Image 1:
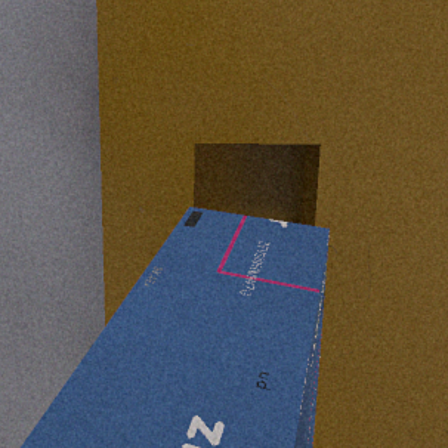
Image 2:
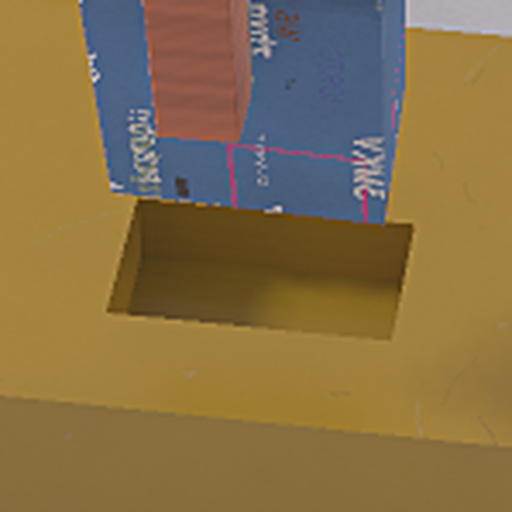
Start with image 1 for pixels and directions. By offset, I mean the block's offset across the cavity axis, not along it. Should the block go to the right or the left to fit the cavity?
It should go to the right.

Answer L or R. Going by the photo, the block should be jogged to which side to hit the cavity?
R

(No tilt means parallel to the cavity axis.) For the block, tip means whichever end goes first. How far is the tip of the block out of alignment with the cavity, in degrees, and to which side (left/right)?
19 degrees, right
